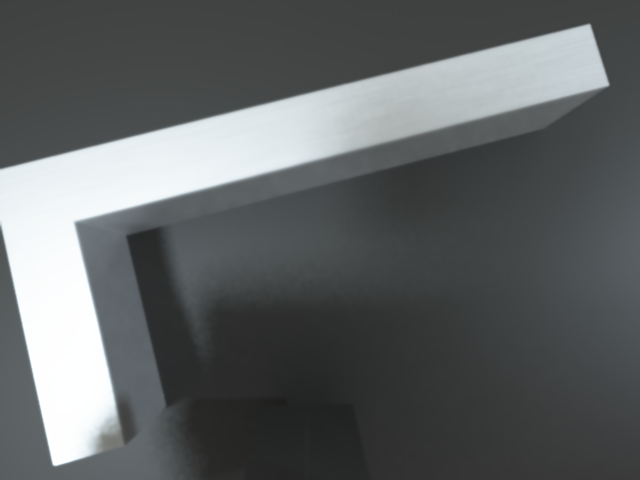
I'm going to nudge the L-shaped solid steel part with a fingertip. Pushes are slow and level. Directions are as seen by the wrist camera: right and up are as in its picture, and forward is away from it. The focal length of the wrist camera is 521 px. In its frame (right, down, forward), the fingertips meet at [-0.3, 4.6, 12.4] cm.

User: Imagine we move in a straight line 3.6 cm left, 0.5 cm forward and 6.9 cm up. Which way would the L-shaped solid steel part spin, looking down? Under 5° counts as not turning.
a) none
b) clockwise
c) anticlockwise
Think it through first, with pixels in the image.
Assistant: The push goes from [306, 432] to [161, 144].
In the image, it goes mostly up.
The center of mass is at [253, 194].
The push's line passes left of the center of mass.
Pushing up, left of the center of mass, turns it clockwise.
Answer: b
